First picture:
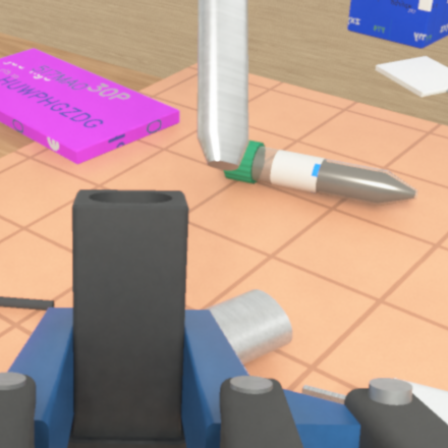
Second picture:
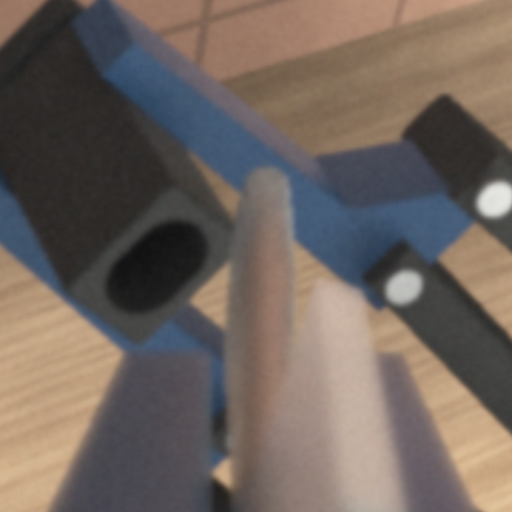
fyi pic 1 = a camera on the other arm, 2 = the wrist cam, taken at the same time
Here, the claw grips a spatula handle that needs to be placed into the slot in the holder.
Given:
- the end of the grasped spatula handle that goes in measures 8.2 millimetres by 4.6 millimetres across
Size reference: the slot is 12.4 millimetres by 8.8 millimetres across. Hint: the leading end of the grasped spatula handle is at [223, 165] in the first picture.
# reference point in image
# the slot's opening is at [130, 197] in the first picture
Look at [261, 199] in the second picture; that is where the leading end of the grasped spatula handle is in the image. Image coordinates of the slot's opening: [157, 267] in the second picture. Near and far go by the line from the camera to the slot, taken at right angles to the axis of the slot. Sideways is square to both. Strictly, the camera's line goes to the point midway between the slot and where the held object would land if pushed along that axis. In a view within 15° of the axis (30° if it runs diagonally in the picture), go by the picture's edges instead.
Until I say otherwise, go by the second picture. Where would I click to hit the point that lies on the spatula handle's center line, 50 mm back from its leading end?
[260, 307]

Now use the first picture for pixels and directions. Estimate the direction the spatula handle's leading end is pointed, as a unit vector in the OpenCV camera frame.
[-0.03, 0.97, -0.23]

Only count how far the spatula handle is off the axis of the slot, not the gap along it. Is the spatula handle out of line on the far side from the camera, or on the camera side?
On the far side from the camera, 1.4 mm.

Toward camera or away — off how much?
1.4 mm away from the camera.

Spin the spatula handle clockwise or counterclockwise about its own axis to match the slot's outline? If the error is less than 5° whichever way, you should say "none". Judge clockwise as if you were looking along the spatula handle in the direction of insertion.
clockwise

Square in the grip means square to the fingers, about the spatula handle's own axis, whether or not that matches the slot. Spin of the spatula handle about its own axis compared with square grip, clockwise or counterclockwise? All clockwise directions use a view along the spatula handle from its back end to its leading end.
clockwise

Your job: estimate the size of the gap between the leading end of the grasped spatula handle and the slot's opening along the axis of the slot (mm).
4.8 mm

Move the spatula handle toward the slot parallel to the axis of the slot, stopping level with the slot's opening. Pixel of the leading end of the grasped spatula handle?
[221, 197]

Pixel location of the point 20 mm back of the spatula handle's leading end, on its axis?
[222, 42]

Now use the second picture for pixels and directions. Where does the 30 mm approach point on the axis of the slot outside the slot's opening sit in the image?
[258, 439]

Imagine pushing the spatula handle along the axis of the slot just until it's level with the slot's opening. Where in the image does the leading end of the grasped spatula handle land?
[245, 175]

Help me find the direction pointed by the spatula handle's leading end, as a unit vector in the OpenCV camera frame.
[0.00, -0.21, 0.98]

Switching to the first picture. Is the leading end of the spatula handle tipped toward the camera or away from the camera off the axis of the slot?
toward

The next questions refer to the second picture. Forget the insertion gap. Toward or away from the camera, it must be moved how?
Away from the camera

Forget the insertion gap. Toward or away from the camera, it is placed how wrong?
Too much toward the camera
